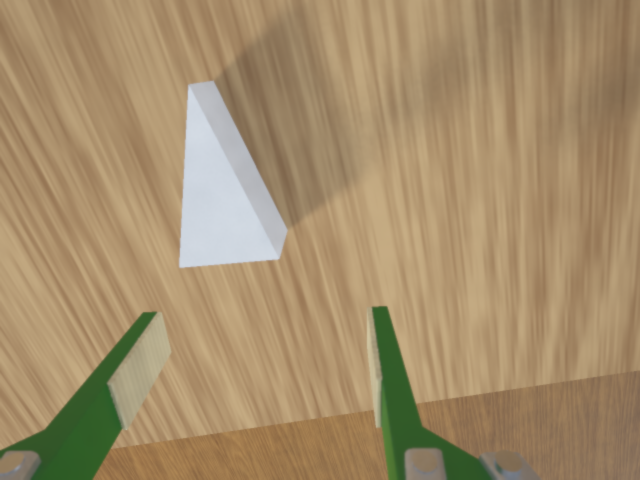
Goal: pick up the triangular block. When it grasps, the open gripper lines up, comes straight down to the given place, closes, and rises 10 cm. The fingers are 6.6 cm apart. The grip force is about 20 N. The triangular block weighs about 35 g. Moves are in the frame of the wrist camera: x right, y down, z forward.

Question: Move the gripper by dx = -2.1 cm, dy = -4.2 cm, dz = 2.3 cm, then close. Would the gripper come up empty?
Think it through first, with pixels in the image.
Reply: Open fingertips: (136, 210) and (305, 203)
Their height above the table: 2.4 cm
Way in: clear.
The fingers overlap it by 0.6 cm from their tips.
Width at the pads: 3.1 cm
Once gripped, the pads press on it about 15° from head-on.
Weight: about 35 g
Center of mass: (226, 198), 0.1 cm horizontally from the middle of where it's gripped
The pads can hold that.
Answer: No

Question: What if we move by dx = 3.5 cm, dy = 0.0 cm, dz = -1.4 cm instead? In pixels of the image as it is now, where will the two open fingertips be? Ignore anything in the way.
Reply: (267, 342) and (494, 338)

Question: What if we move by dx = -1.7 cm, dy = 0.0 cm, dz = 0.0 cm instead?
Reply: (115, 332) and (314, 327)

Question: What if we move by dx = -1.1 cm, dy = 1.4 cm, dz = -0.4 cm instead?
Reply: (129, 378) and (334, 375)

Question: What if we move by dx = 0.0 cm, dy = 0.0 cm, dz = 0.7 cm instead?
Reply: (174, 327) and (364, 323)
